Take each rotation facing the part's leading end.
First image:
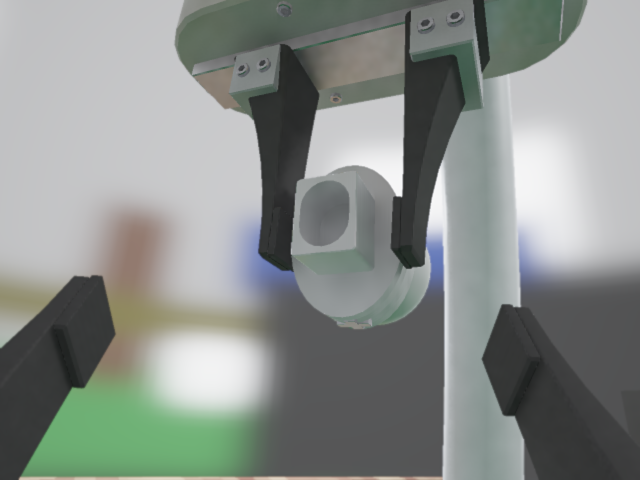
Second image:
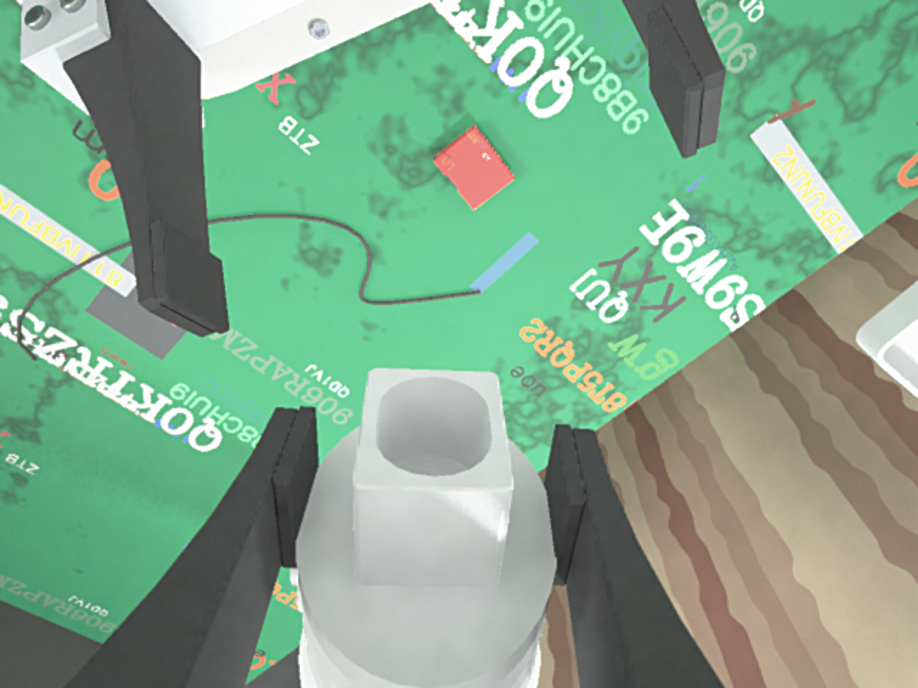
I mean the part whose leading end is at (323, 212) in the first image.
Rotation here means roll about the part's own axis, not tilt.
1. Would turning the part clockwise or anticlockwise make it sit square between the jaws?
clockwise
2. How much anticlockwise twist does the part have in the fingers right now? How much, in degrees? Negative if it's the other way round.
3.2
